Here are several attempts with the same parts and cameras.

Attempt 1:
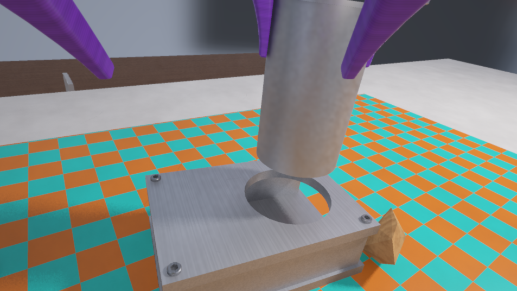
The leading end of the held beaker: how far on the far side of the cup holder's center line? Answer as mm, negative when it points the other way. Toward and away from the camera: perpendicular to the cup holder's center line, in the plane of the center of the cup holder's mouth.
3.4

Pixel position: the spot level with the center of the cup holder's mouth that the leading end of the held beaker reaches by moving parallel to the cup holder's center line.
(289, 190)

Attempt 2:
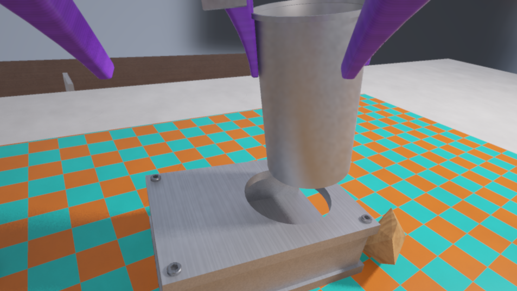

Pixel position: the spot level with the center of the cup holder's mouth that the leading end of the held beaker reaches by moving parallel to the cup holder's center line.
(300, 194)

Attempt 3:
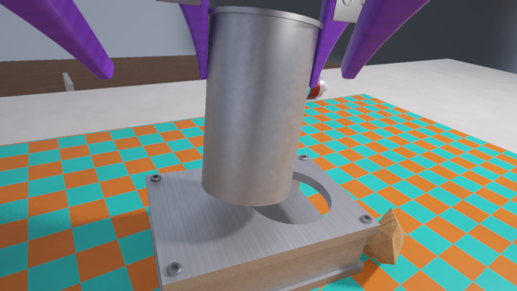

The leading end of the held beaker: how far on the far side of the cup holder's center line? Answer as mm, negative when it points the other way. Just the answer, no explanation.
-20.0

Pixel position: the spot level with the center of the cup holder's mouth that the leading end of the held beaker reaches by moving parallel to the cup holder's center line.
(243, 208)

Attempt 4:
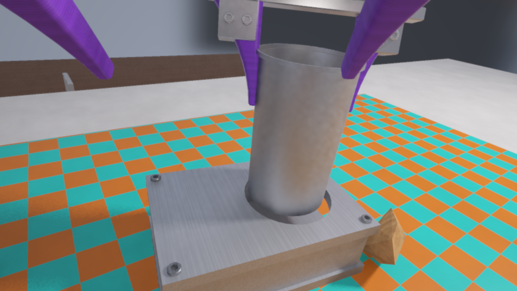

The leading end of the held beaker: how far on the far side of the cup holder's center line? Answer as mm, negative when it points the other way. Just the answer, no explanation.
1.4

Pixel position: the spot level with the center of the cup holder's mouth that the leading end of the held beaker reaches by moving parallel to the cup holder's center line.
(284, 191)

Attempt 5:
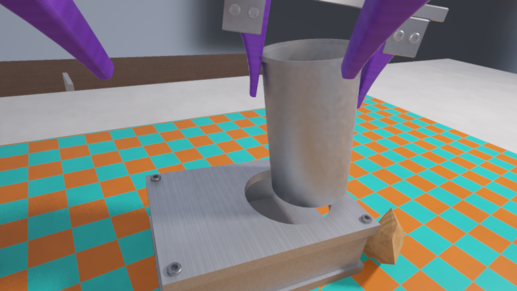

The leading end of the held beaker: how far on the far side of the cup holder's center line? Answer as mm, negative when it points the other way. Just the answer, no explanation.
9.9

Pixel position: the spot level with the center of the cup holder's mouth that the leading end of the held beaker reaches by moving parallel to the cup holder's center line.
(307, 188)

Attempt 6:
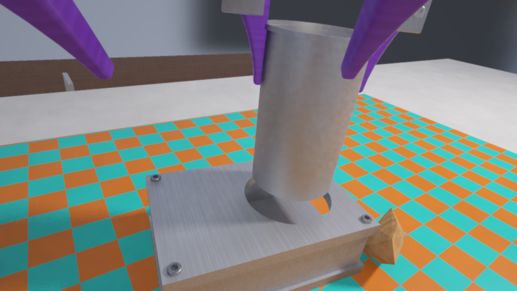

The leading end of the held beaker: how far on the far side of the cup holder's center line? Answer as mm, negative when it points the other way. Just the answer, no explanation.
0.0

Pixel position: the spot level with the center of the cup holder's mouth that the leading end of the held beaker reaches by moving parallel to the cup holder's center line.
(287, 193)

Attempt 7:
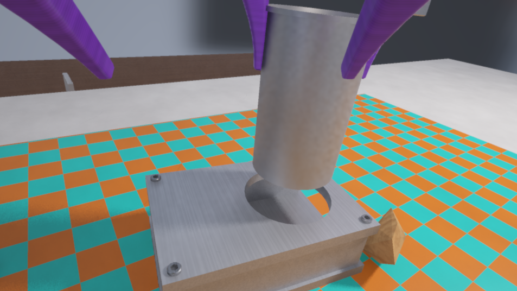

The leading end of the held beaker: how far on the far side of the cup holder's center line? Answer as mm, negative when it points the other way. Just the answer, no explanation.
-0.1

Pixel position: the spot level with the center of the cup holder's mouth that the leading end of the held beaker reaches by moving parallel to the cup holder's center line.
(287, 193)

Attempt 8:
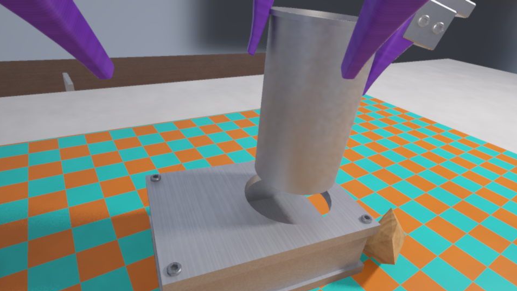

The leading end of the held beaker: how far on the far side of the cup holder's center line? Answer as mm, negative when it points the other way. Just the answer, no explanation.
-2.2

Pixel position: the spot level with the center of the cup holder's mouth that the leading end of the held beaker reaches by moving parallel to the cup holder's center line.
(289, 196)
